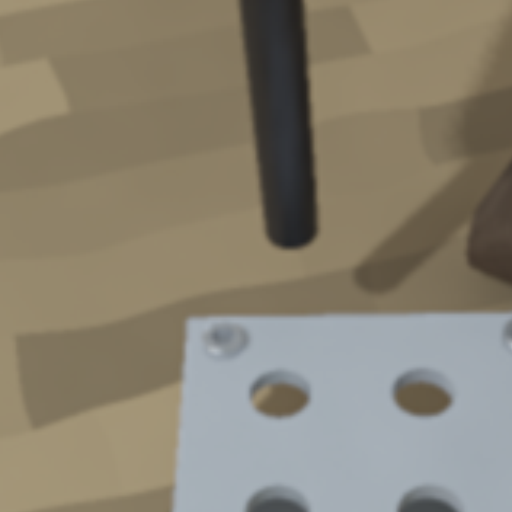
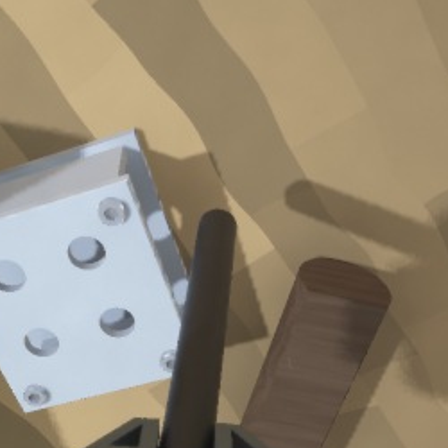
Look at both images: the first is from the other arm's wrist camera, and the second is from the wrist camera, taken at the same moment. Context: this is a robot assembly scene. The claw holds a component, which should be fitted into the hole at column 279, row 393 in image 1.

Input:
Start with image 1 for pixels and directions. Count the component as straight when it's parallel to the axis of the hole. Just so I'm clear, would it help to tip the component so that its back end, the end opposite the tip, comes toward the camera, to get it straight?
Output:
No
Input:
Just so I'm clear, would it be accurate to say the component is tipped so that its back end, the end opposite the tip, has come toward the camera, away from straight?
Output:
Yes
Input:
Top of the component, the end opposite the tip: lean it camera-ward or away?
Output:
Away
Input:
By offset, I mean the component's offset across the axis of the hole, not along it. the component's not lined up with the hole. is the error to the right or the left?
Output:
to the right
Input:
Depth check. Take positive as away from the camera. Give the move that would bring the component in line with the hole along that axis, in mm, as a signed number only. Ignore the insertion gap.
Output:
-30
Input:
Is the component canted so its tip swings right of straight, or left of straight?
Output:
Right
